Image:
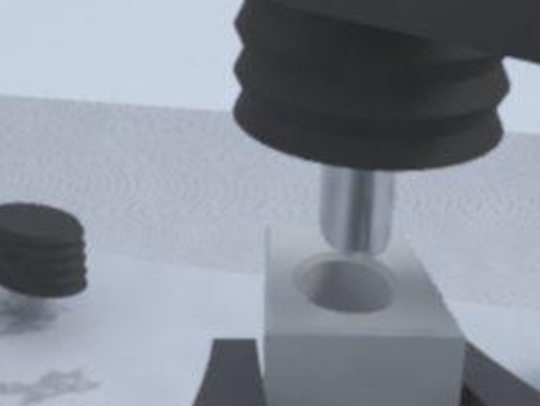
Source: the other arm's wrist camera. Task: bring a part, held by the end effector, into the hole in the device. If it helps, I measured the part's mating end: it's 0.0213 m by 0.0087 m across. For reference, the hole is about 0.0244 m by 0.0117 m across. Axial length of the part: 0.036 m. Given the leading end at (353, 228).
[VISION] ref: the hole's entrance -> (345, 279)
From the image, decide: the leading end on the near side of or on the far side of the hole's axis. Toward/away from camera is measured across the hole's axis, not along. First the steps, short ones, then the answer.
Leading end at (353, 228), hole at (345, 279)
Gap along the axis ≈ 8.0 mm
Pushed straight in, it lands at (350, 290)
Its miss has a component of 10.6 px to the near side
Scale that way ≈ 2.4 px/mm
Offset = 10.6 / 2.4 = 4.4 mm
So: near side
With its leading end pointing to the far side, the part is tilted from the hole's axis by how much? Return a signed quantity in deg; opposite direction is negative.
5
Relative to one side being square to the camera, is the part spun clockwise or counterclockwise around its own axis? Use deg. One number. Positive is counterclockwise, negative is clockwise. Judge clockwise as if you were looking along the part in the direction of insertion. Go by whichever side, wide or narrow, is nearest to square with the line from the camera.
6
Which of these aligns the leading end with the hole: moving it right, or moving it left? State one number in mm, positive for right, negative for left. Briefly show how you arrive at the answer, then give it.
Leading end at (353, 228), hole at (345, 279)
Gap along the axis ≈ 8.0 mm
Pushed straight in, it lands at (350, 290)
Its miss has a component of 5.1 px right
Scale that way ≈ 7.88 px/mm
Offset = 5.1 / 7.88 = 0.6 mm
So: -0.6
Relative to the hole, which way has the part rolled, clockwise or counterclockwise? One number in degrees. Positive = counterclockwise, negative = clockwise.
0
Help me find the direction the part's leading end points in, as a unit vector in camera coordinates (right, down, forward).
[0.00, 0.89, 0.45]
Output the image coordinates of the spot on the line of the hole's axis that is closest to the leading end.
(348, 219)
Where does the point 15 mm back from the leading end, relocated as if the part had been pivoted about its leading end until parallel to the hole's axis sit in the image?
(360, 102)
